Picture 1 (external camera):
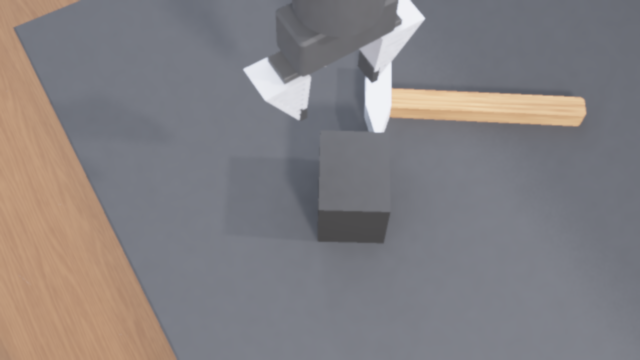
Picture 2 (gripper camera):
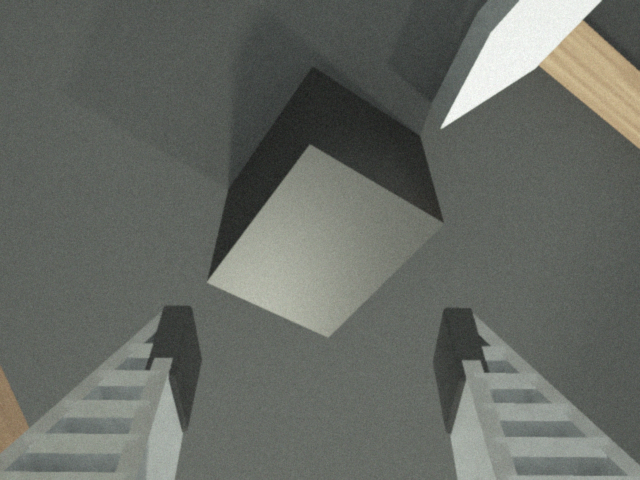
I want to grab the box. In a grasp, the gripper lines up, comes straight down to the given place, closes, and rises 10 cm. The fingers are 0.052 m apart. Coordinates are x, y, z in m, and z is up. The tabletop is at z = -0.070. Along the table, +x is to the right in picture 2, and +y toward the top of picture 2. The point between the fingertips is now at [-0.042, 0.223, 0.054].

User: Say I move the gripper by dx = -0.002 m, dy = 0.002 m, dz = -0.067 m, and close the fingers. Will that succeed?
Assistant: No.

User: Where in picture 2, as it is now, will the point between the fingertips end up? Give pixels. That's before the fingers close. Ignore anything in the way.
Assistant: [311, 165]

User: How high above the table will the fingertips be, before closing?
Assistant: 0.057 m

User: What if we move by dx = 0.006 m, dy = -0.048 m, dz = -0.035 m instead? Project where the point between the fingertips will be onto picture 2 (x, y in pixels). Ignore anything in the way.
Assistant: [337, 353]

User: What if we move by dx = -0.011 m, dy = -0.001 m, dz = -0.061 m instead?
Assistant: [284, 182]

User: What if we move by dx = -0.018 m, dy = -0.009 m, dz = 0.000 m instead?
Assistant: [240, 359]

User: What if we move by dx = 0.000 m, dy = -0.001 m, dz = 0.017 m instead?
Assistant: [317, 402]

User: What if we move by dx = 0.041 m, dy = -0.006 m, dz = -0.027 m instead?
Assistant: [475, 272]

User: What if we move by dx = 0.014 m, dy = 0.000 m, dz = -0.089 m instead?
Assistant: [360, 135]

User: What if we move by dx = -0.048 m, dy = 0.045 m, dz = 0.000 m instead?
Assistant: [28, 152]
